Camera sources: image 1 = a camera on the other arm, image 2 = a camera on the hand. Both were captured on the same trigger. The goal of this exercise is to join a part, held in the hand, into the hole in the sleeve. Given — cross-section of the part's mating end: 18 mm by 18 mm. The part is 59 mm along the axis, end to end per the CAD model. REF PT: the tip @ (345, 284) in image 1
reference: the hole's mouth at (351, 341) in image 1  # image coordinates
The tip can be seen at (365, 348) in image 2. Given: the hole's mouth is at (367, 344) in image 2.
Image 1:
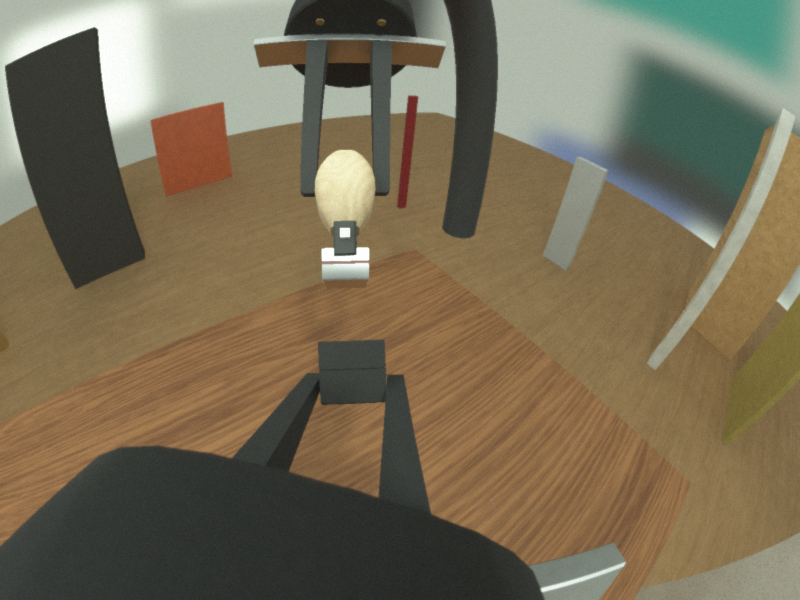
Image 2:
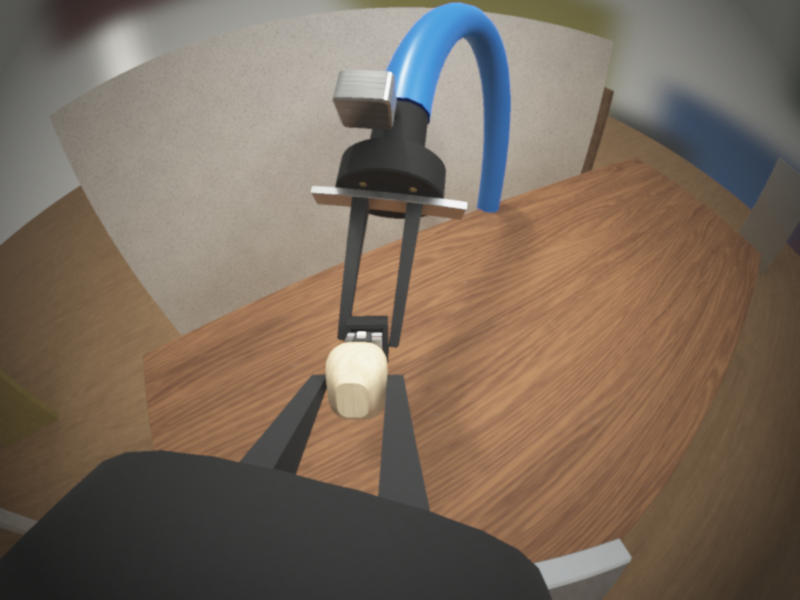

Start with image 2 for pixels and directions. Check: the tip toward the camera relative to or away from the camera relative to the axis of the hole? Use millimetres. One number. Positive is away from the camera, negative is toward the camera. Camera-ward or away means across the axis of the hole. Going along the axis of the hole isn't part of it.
-5.6
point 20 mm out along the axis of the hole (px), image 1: (349, 293)
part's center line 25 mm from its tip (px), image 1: (345, 226)
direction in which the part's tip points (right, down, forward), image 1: [0.05, 0.99, -0.15]
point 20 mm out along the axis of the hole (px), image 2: (364, 356)
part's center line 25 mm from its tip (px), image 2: (361, 366)
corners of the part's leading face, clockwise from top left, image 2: (349, 333), (381, 333), (382, 363), (351, 363)
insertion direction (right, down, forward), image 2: [0.00, -0.19, 0.98]
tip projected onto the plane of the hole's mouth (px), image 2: (369, 336)
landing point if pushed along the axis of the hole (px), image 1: (347, 341)
